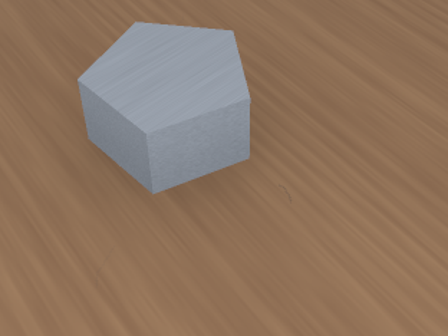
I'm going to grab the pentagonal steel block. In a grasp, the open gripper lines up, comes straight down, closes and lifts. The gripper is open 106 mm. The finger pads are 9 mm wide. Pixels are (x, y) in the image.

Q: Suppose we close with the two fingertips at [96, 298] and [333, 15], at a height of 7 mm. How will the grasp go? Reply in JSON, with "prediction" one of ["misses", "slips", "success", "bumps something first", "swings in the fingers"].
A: {"prediction": "slips"}
